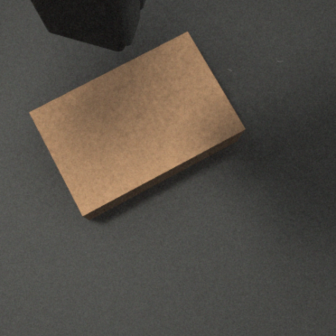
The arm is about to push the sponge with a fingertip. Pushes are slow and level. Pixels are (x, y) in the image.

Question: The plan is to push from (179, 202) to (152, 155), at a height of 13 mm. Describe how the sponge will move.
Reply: It slides along with almost no turn.
